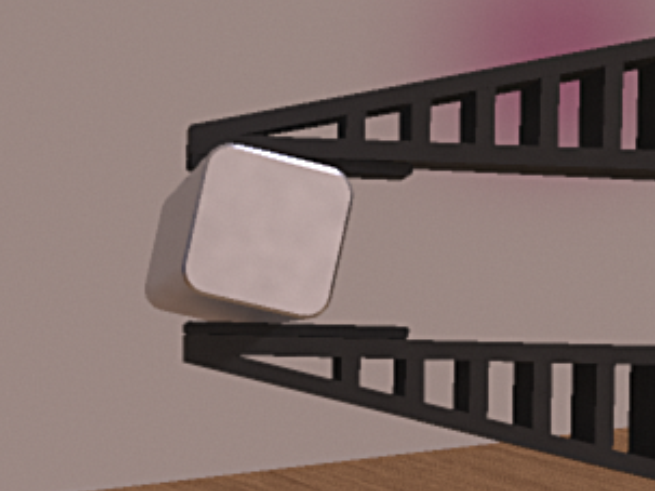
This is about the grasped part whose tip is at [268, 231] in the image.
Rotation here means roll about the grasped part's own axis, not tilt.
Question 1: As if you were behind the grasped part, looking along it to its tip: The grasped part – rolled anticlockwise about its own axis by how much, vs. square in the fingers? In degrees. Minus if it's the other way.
11
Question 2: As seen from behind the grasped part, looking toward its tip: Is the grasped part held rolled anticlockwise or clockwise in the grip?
Anticlockwise
